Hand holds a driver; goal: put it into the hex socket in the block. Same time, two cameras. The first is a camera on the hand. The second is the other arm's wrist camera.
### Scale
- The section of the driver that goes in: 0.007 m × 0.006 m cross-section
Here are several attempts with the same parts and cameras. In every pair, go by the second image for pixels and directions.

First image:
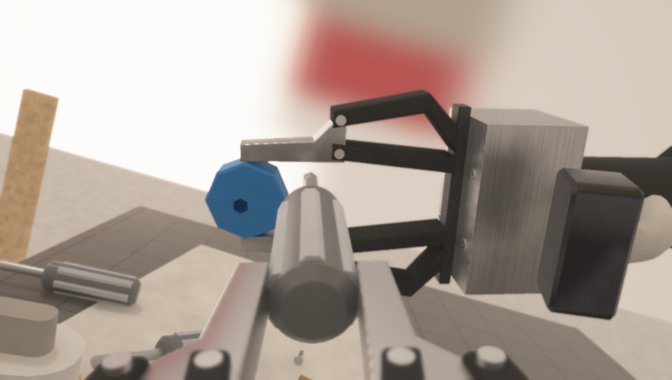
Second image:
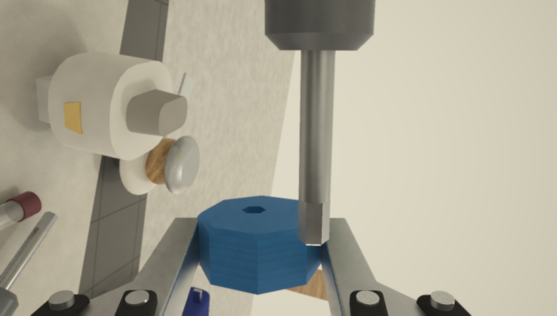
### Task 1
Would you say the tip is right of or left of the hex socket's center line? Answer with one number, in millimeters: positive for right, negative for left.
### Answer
15

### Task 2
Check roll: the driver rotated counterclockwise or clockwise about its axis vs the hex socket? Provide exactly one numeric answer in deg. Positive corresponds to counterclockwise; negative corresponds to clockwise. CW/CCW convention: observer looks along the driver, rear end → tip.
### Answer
-5

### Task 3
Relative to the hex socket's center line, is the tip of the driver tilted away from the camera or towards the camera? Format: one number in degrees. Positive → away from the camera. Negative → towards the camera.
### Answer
2
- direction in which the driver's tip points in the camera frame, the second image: [0.00, 0.97, 0.24]

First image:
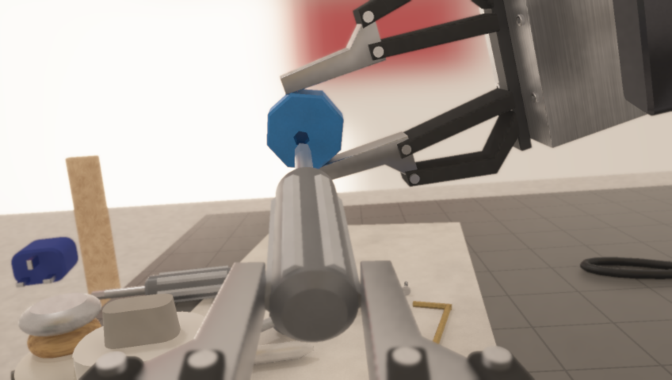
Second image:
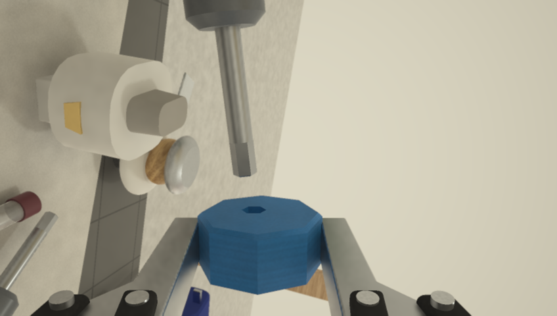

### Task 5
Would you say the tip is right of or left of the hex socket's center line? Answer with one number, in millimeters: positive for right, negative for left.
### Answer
-2

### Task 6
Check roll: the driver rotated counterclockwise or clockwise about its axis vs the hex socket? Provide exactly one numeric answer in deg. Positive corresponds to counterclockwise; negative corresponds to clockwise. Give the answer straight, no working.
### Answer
3

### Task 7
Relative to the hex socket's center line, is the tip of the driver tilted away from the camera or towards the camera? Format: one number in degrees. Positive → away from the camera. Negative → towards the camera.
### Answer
1
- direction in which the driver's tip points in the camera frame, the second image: [0.10, 0.97, 0.22]

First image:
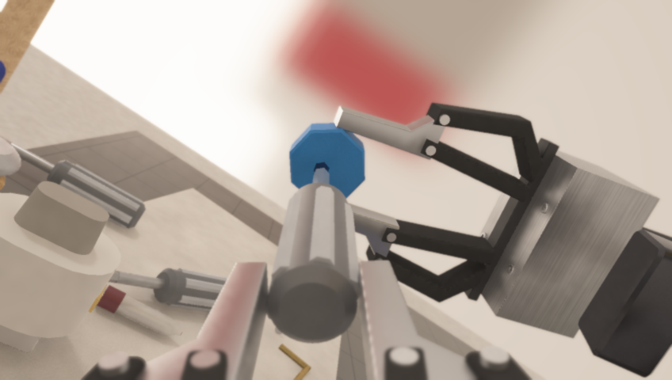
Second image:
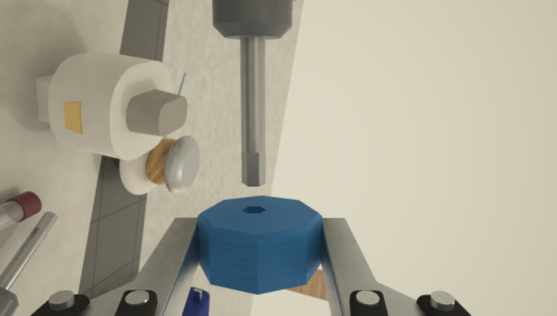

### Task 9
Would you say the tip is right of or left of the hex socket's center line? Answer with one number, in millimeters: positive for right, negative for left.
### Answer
0

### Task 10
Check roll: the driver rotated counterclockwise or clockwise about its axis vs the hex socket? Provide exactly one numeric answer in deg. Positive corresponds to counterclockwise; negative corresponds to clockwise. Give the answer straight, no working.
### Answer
0

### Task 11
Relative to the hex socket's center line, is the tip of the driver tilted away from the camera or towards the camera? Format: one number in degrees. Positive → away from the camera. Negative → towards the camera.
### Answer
0
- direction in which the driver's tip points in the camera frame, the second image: [-0.01, 0.98, 0.20]

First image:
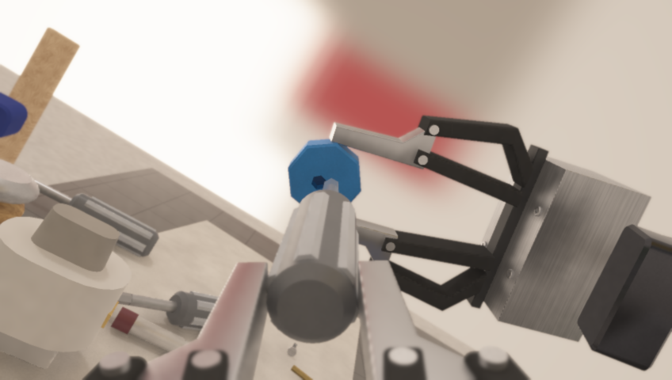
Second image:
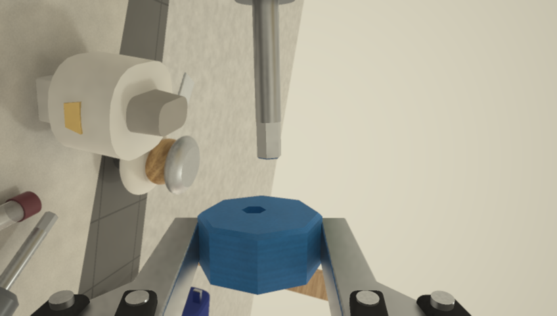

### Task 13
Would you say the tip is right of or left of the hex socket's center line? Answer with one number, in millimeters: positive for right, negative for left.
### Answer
4

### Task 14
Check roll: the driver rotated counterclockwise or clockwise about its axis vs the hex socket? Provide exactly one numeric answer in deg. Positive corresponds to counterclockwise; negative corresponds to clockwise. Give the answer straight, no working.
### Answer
18

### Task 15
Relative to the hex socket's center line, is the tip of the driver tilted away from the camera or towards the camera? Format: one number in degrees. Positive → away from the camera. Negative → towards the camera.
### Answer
-1
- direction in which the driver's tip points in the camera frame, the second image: [0.02, 0.98, 0.19]
